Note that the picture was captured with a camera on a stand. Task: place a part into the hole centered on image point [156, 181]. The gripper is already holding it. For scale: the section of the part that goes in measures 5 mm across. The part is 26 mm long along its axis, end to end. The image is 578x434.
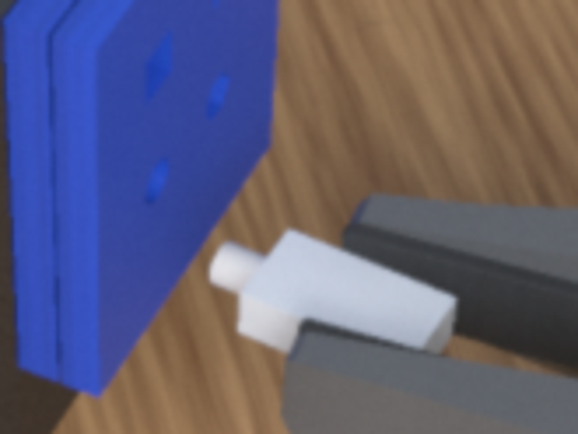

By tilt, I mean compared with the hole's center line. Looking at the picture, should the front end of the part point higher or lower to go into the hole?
lower
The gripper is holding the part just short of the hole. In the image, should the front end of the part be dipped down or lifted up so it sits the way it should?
down
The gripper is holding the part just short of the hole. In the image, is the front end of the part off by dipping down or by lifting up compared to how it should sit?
up
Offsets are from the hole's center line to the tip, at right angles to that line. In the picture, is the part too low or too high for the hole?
It's too low in the picture.
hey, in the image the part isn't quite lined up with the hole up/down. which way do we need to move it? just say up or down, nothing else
up
